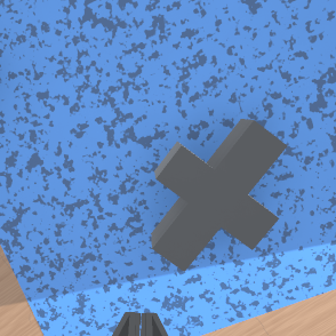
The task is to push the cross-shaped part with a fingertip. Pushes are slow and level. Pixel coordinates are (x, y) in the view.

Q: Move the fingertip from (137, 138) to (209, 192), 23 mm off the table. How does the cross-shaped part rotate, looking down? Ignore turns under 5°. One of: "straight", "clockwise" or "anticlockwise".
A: straight
